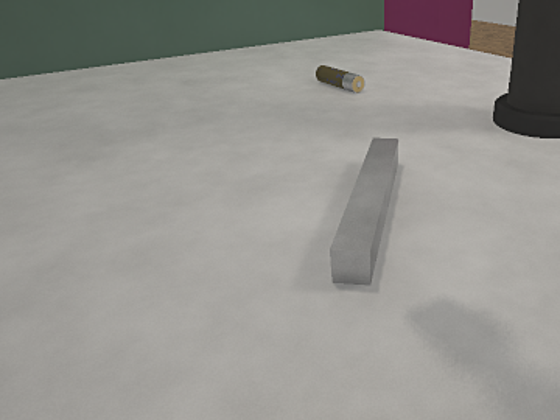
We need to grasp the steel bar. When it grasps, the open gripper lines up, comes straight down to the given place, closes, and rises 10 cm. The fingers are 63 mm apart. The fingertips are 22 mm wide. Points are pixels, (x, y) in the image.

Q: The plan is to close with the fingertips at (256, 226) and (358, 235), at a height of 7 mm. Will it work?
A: No
